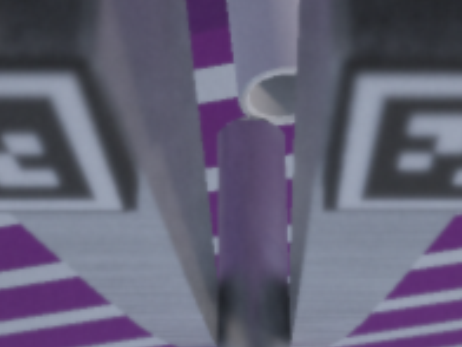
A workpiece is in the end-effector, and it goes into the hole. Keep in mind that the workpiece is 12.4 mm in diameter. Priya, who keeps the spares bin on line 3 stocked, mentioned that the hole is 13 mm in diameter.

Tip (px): [251, 128]
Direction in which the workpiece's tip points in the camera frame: [-0.03, -0.96, 0.29]
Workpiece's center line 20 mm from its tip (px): [252, 227]
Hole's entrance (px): [285, 98]
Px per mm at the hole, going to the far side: 3.3
